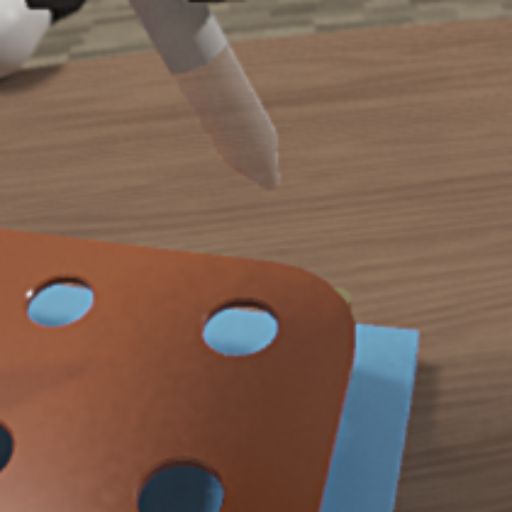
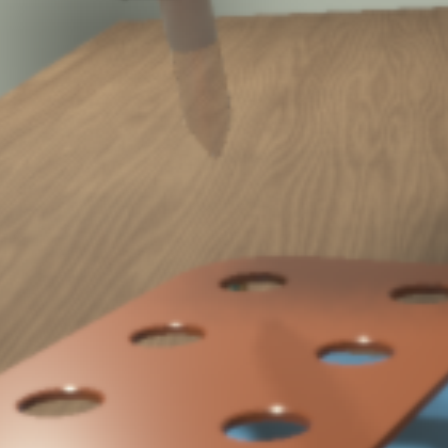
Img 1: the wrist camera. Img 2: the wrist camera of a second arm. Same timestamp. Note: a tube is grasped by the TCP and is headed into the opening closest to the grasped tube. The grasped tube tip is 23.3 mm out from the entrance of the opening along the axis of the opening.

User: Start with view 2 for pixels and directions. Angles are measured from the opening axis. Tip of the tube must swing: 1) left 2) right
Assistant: 1
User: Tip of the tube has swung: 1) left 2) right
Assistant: 2
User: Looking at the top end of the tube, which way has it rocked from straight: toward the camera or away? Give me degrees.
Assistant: Toward the camera, 21°
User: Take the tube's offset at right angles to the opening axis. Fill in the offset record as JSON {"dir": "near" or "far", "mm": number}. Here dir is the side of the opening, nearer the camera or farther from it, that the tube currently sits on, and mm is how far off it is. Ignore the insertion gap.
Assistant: {"dir": "far", "mm": 8.9}
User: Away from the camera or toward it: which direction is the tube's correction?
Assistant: Toward the camera.
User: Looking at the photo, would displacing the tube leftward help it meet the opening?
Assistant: No
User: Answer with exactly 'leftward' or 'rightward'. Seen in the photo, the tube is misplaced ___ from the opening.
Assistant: leftward
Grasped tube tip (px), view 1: x=272, y=185
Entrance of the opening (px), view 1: x=239, y=325
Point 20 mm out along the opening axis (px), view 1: x=225, y=235
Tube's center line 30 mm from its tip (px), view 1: x=182, y=27
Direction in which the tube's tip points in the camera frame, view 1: [0.37, 0.74, 0.56]
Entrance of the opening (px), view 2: x=253, y=281
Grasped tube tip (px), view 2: x=215, y=154
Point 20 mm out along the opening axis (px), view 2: x=247, y=179
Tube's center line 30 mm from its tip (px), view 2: x=188, y=17
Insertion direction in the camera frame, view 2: [0.05, 0.98, 0.18]
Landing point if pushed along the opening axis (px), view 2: x=223, y=271
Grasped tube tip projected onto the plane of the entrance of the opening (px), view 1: x=282, y=292
